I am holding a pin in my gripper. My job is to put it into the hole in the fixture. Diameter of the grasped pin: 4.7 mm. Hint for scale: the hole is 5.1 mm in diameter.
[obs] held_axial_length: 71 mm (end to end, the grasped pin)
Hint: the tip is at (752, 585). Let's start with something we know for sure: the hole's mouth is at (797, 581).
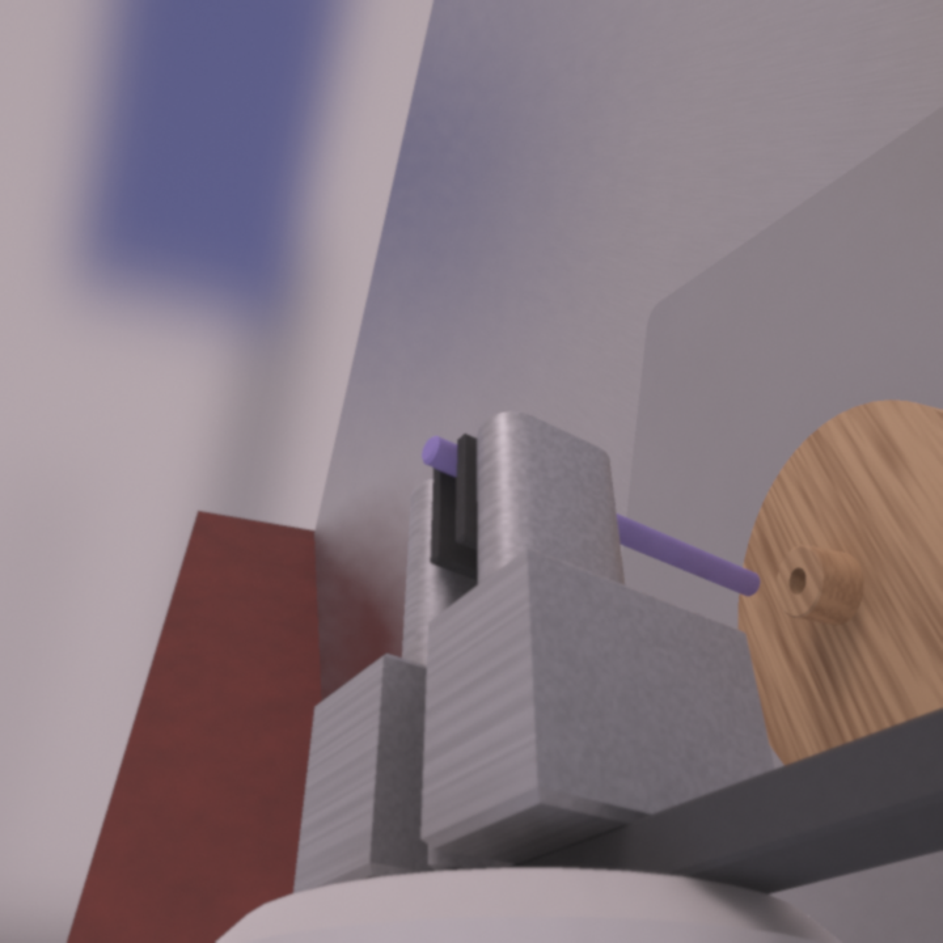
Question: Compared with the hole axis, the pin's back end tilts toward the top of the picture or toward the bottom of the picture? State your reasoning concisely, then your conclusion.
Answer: Tip at (752, 585)
50 mm back along its center line: (537, 494)
If it were straight, that would be at (496, 539)
The difference has a component of 50.4 px toward the top of the picture
At about 6.04 px/mm, that's 50.4 / 6.04 = 8.3 mm
Its back end leans asin(8.3 / 50) = 10° that way, so its tip points toward the bottom of the picture
Final answer: up

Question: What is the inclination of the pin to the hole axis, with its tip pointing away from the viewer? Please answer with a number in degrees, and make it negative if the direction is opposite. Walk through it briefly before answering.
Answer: If it were straight, the pin would be seen about 57° from end-on
It's seen about 45° from end-on
Its back end leans 57 - 45 = 12° toward the viewer, so its tip points away from the viewer
Final answer: 12

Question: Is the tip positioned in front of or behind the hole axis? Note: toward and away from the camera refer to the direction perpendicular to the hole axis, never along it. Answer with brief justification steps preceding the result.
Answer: Tip at (752, 585), hole at (797, 581)
Gap along the axis ≈ 8.1 mm
Pushed straight in, it lands at (790, 591)
Its miss has a component of 5.8 px away from the viewer
Scale that way ≈ 3.31 px/mm
Offset = 5.8 / 3.31 = 1.8 mm
Final answer: behind
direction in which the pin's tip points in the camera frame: [0.83, 0.35, 0.43]
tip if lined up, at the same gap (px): (759, 574)
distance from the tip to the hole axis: 2.8 mm
